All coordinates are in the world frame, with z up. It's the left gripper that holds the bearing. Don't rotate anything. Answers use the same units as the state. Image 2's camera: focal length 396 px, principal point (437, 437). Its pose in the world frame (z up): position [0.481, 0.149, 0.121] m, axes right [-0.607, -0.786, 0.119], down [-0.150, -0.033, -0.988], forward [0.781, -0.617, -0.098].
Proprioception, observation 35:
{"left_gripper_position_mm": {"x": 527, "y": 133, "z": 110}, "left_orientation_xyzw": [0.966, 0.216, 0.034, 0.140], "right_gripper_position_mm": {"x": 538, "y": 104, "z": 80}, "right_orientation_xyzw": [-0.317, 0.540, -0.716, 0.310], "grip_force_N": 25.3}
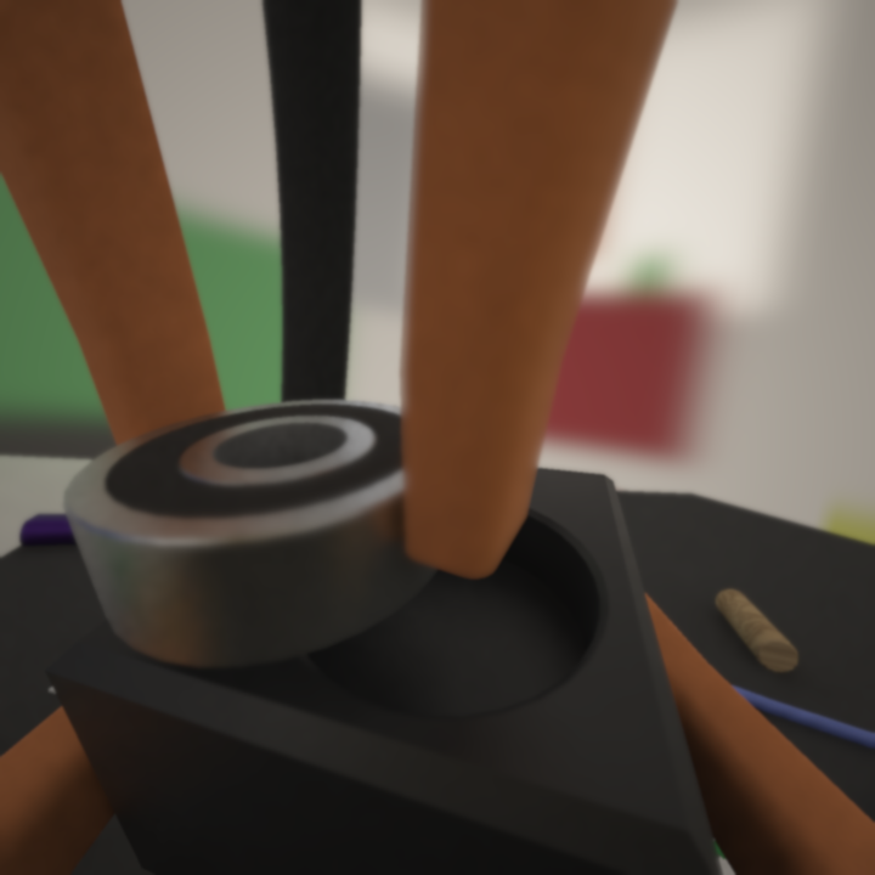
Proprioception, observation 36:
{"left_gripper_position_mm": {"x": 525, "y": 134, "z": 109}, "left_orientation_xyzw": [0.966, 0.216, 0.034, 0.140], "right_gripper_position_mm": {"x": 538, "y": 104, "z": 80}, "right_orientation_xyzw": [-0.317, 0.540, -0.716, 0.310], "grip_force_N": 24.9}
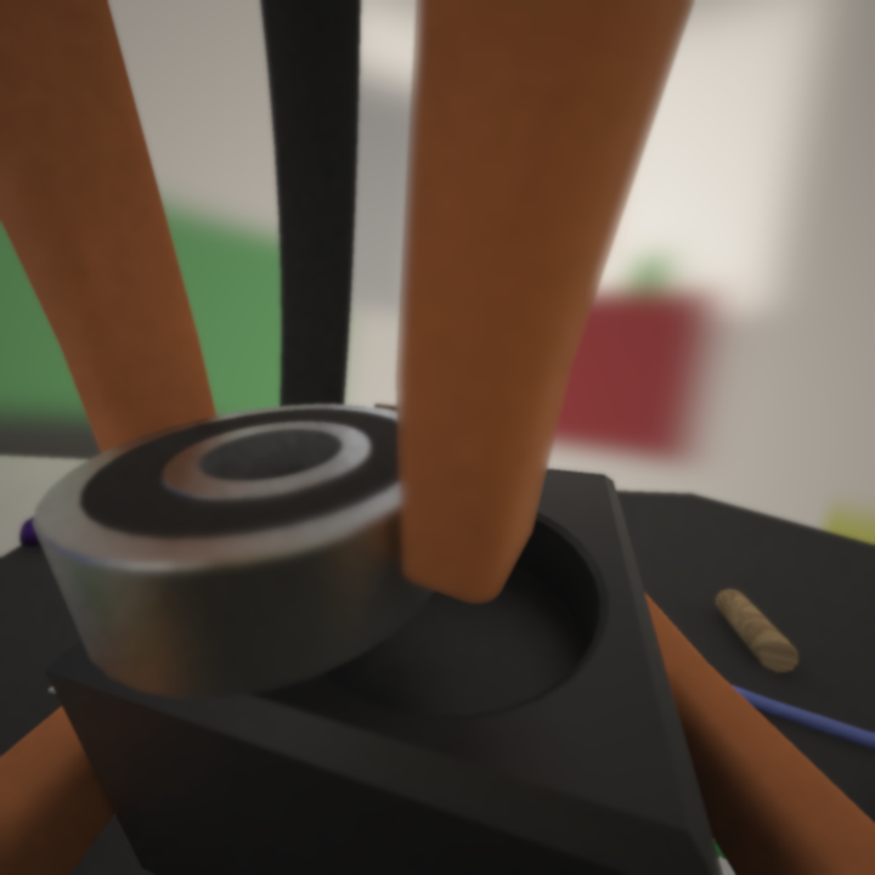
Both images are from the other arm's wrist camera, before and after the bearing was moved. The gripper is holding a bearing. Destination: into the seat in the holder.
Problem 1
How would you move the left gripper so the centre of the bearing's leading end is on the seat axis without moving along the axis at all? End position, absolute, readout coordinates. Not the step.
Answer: {"x": 517, "y": 118, "z": 112}

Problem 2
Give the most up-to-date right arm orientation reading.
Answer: [-0.317, 0.540, -0.716, 0.310]

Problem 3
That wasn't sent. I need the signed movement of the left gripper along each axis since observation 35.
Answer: {"x": -2, "y": 1, "z": -1}
